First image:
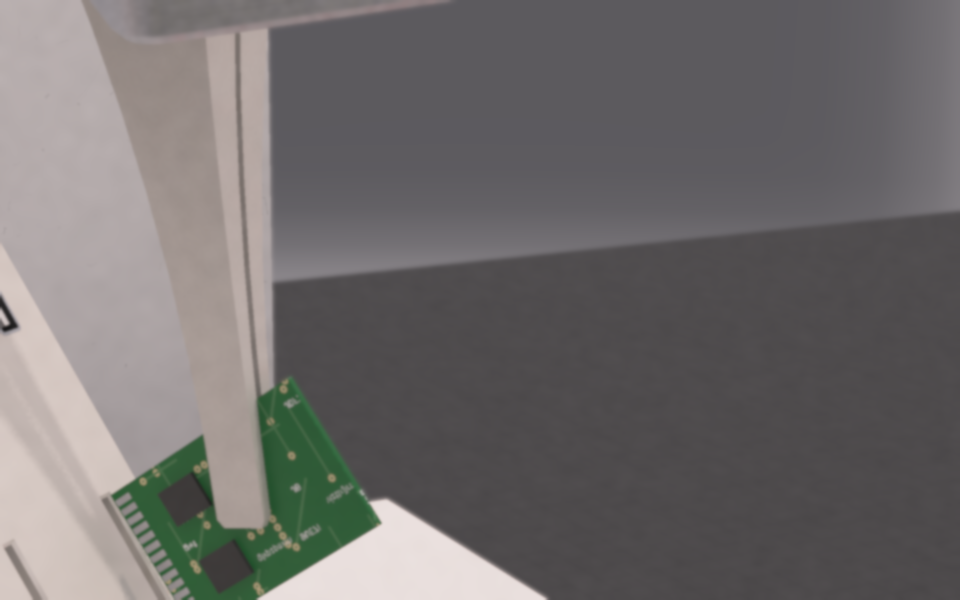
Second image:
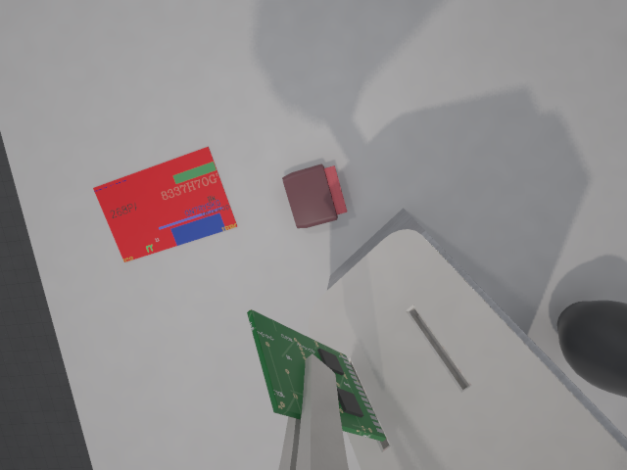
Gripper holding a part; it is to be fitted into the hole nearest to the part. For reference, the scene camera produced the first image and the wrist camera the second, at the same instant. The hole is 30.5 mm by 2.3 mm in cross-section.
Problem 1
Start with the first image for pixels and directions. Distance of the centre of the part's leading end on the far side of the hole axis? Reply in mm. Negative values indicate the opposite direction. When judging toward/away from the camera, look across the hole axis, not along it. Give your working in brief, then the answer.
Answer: The first image: leading end at [155, 564], hole at [147, 569]
The second image: leading end at [362, 394], hole at [364, 400]
Let g be the gap along the axis, d the offset away from the first image's camera, and s the offset downward in the first image
s ≈ -0.1 mm
In the first image it looks 1.6 mm out along the axis: 0.8 g + 0.61 d = 1.6
In the second image it looks -1.5 mm across the axis (down is positive): 0.76 d - 0.65 s = -1.5
Solving: g = 3.6 mm, d = -2.1 mm
Answer: -2.1
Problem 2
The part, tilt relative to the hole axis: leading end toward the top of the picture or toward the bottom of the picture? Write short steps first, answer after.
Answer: Leading end at [155, 564]
30 mm back along its center line: [270, 491]
If it were straight, that would be at [275, 494]
The difference has a component of 4.6 px toward the top of the picture
At about 5.72 px/mm, that's 4.6 / 5.72 = 0.8 mm
Its back end leans asin(0.8 / 30) = 2° that way, so its leading end points toward the bottom of the picture
Answer: Down
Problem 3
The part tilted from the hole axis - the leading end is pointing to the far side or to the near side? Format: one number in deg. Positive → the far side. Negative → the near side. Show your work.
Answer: If it were straight, the part would be seen about 53° from end-on
It's seen about 52° from end-on
Its back end leans 53 - 52 = 1° to the near side, so its leading end points to the far side
Answer: 1
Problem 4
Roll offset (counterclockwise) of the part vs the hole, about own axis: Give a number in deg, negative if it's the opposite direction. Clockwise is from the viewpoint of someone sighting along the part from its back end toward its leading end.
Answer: 1
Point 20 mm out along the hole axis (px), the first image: [225, 523]
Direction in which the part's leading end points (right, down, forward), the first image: [-0.74, 0.48, 0.47]
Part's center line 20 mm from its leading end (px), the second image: [324, 379]
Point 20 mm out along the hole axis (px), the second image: [325, 385]
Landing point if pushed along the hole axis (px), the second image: [369, 397]
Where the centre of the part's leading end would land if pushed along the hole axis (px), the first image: [141, 572]
